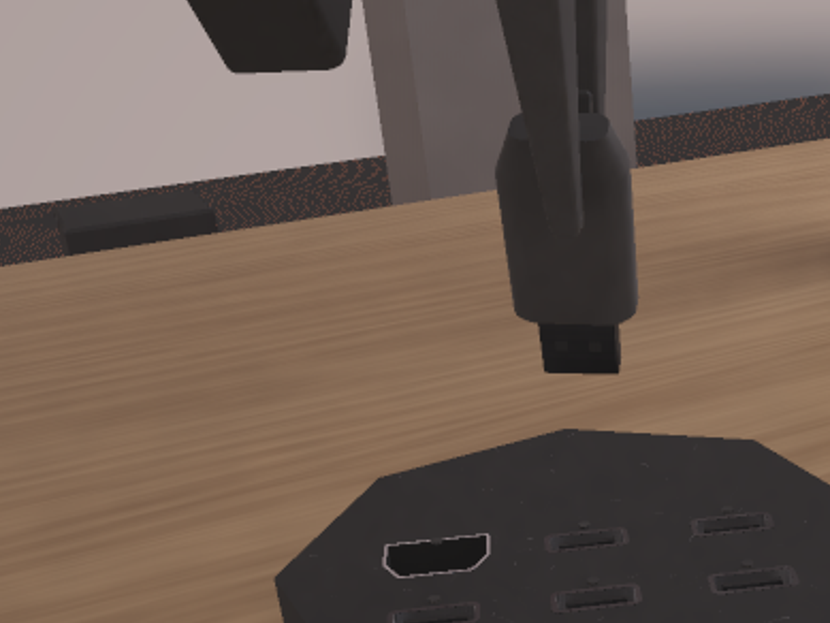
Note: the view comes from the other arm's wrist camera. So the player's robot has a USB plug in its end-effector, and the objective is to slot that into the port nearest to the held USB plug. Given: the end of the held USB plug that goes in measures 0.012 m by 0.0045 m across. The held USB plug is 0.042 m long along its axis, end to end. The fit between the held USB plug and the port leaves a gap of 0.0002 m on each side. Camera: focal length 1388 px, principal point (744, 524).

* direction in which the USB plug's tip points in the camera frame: [0.00, 0.70, 0.71]
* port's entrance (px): (586, 540)
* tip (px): (583, 365)
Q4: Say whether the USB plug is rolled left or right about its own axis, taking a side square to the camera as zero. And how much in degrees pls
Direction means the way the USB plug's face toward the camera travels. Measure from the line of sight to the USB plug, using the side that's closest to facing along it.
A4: left, 10.6°
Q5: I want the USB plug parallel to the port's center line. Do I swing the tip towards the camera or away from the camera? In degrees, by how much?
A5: towards, 18.6°
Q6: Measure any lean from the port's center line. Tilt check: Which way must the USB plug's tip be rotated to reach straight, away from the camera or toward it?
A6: The tip must be rotated 18.6° toward the camera.
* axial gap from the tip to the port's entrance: 31.3 mm
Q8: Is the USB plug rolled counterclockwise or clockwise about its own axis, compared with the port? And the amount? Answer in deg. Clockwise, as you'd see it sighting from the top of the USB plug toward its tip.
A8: clockwise, 12.7°
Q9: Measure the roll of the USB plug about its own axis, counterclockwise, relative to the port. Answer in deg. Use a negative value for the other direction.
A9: -12.7
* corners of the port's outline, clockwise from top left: (549, 537), (621, 529), (624, 542), (550, 550)
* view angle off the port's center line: 62.7°
